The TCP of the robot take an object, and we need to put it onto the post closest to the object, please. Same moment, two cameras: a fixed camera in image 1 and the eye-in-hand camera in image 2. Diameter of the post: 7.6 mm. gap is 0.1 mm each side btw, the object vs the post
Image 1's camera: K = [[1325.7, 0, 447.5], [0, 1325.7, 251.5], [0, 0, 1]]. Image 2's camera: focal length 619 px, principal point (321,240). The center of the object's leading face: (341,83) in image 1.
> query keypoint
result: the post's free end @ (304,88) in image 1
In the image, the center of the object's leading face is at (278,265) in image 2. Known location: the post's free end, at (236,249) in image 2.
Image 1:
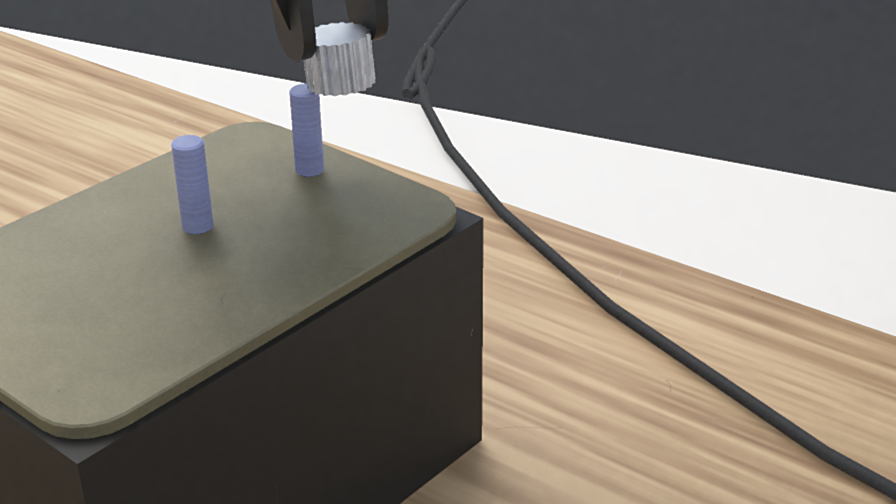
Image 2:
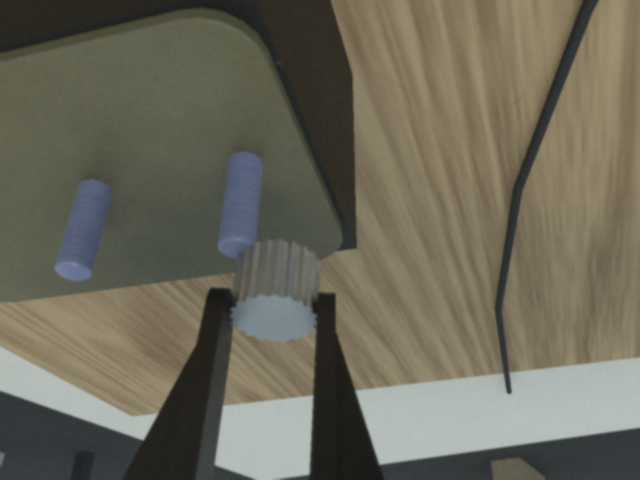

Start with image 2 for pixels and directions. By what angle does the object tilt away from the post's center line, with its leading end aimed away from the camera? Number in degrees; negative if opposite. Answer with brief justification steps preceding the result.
Leading end at (278,265)
10 mm back along its center line: (274,306)
If it were straight, that would be at (276,308)
The difference has a component of 1.9 px nearer to the camera
At about 2.38 px/mm, that's 1.9 / 2.38 = 0.8 mm
Its back end leans asin(0.8 / 10) = 5° that way, so its leading end points further from the camera
So: 5

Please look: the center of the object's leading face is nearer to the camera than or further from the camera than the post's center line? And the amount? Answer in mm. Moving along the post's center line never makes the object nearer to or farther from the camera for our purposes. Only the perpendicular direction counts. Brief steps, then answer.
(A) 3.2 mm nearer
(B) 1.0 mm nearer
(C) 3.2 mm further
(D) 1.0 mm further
Image 2: leading end at (278,265), post at (236,249)
Image 1: leading end at (341,83), post at (304,88)
Let g be the gap along the axis, d the offset away from image 2's camera, and s the offset to the right in image 2
s ≈ 8.8 mm
In image 2 it looks 2.3 mm out along the axis: 0.84 g + 0.54 d - 0.02 s = 2.3
In image 1 it looks 0.8 mm out along the axis: 0.91 g - 0.39 d + 0.14 s = 0.8
Solving: g = 0.9 mm, d = 3.2 mm
So: C
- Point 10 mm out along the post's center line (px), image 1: (301,51)
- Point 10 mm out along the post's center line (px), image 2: (231,293)
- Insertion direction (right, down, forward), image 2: [0.01, -0.83, 0.56]
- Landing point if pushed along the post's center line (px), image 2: (279,261)
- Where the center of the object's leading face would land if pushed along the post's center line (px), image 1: (341,86)
